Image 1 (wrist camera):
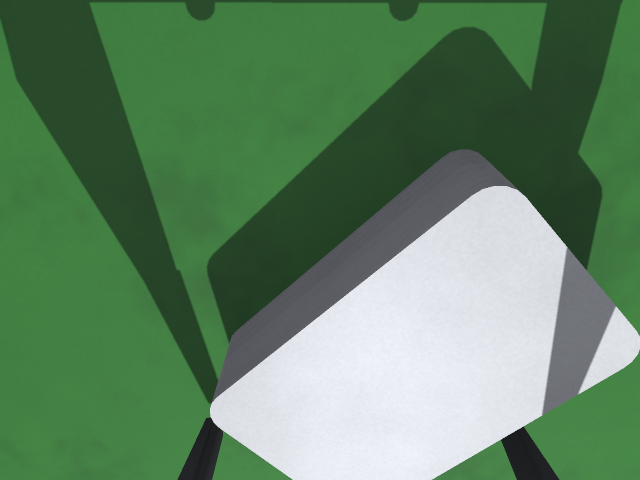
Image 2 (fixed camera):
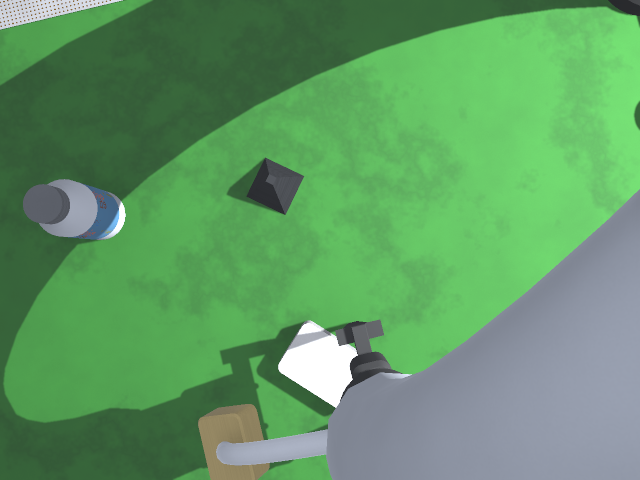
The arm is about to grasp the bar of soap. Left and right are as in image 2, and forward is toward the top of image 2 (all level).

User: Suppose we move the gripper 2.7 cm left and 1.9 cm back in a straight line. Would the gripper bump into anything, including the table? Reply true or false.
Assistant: true
